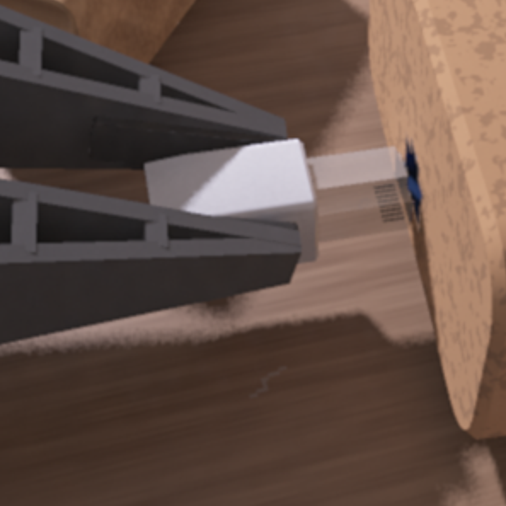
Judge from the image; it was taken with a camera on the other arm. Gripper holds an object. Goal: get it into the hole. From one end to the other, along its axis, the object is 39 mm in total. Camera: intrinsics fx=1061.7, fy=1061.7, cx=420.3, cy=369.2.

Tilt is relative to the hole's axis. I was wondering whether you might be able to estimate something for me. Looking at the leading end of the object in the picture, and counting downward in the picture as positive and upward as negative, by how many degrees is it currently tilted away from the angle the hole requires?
-3.1°

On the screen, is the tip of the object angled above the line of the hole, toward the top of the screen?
Yes
